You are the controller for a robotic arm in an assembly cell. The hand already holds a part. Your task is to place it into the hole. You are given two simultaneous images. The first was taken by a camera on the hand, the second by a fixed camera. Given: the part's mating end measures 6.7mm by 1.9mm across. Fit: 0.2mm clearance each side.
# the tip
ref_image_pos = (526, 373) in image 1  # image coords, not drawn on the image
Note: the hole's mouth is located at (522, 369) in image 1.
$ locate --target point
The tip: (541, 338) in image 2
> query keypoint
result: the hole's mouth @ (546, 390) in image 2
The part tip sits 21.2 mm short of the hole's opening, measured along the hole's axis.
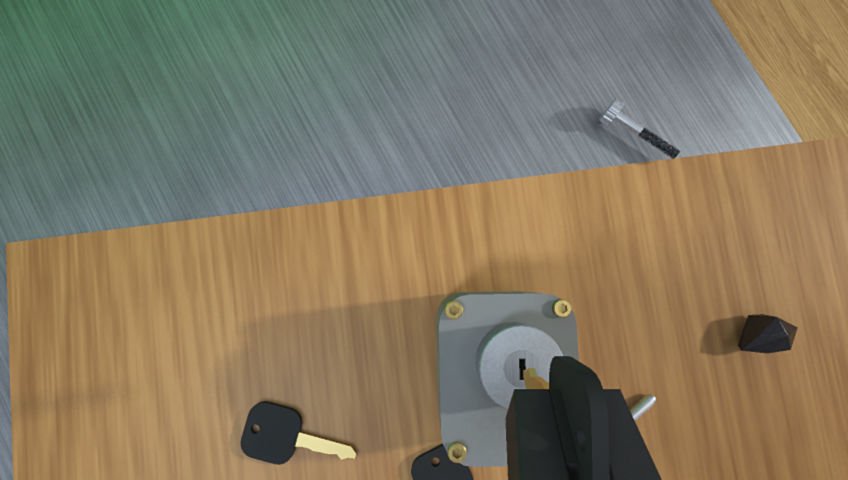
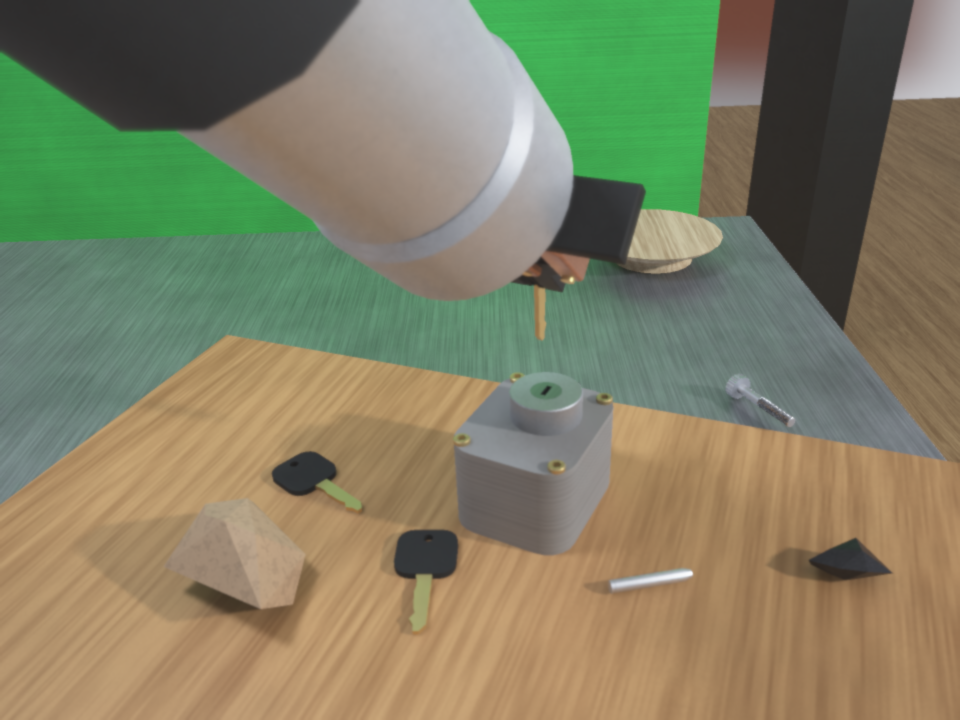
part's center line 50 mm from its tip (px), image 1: (598, 449)
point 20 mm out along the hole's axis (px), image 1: (538, 383)
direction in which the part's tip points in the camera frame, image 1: [0.00, 0.06, 1.00]
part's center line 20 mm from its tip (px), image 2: (540, 293)
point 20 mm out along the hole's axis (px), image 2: (546, 346)
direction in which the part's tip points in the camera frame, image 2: [0.06, 0.84, 0.54]
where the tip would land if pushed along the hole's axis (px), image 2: (541, 384)
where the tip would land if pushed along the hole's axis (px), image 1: (511, 359)

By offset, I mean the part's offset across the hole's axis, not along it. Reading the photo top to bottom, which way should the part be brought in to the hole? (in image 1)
Toward the bottom

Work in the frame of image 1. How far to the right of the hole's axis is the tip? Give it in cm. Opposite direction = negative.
-0.4

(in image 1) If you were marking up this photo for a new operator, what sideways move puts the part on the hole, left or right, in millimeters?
Right, 4 mm

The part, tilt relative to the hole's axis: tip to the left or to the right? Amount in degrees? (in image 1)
left, 0.2 deg

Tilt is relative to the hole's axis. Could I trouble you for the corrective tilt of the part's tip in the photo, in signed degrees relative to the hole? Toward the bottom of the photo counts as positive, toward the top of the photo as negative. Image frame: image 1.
+2.5°

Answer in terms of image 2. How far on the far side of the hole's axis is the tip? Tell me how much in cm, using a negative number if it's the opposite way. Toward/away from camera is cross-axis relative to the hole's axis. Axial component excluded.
0.4

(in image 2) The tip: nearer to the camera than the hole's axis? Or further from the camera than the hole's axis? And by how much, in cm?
further, 0.4 cm
